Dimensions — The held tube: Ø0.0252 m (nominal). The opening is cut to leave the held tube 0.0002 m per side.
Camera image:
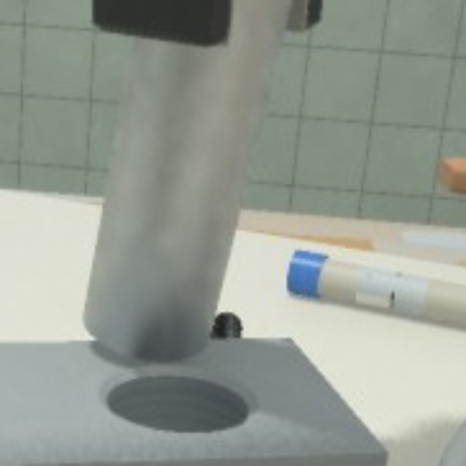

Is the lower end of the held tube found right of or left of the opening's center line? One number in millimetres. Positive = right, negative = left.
-7
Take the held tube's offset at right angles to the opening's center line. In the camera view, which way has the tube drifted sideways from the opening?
To the left
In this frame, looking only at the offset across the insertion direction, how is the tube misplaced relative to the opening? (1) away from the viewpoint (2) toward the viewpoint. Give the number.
1
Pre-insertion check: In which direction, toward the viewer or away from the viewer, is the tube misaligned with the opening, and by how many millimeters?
Away from the viewer, 23 mm
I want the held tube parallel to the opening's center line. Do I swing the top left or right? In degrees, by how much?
Left, 7 deg
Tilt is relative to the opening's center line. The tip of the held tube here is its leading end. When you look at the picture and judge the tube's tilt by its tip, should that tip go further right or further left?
The tip should go further right.
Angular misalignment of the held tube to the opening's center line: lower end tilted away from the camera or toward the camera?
Away
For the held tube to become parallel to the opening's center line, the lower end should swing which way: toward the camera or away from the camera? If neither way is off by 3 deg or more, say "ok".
Toward
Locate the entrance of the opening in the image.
(178, 396)
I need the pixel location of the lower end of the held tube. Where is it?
(146, 326)
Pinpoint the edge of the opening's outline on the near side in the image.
(176, 428)
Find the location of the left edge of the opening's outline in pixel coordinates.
(107, 390)
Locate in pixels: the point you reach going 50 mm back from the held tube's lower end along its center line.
(197, 84)
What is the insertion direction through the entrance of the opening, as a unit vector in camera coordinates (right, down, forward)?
[-0.06, 0.93, 0.35]
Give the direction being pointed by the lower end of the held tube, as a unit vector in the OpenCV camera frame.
[-0.17, 0.86, 0.48]
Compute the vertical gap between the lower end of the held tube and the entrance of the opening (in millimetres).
4 mm
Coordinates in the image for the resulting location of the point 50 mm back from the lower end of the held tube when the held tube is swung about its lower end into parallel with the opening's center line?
(165, 70)
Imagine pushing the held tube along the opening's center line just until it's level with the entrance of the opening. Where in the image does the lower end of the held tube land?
(144, 345)
